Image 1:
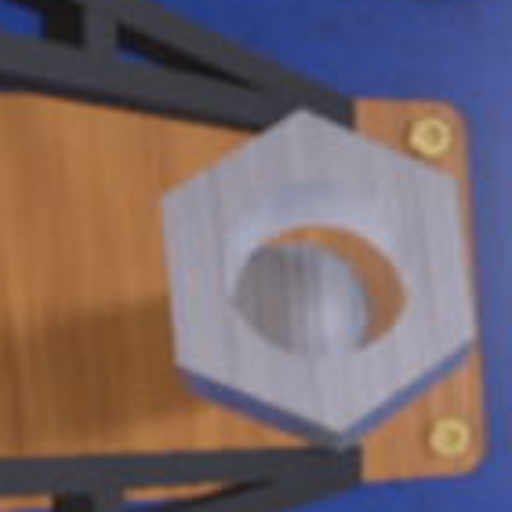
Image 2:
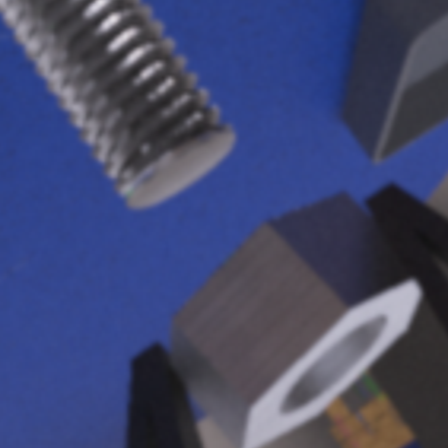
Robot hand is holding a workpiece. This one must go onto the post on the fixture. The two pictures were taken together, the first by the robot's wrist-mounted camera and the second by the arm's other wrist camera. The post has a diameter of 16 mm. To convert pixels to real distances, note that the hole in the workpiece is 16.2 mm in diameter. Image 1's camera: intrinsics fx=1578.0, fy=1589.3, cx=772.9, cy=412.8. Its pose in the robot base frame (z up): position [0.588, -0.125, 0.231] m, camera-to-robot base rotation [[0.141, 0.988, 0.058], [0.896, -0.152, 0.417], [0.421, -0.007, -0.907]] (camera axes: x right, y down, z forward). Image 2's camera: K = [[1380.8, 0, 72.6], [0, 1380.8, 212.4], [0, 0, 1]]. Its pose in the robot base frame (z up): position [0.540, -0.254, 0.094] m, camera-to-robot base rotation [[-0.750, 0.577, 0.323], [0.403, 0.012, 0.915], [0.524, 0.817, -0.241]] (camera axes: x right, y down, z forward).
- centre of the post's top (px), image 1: (297,314)
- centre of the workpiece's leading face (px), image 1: (320,305)
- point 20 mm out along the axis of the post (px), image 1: (328,301)
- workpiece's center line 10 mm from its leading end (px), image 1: (320,278)
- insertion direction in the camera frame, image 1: [-0.42, 0.01, 0.91]
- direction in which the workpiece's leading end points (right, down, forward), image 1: [-0.27, 0.18, 0.95]
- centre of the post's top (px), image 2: (182,173)
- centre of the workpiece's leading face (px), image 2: (253,280)
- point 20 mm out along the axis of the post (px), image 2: (277,313)
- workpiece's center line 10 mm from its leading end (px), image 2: (311,342)
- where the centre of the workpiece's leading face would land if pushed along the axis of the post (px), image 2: (182,173)
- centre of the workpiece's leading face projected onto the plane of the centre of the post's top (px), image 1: (297,315)
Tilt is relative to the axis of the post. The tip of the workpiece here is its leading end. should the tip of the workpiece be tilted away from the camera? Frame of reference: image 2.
no
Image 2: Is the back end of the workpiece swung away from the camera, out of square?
No
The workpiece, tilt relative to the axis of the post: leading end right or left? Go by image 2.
left
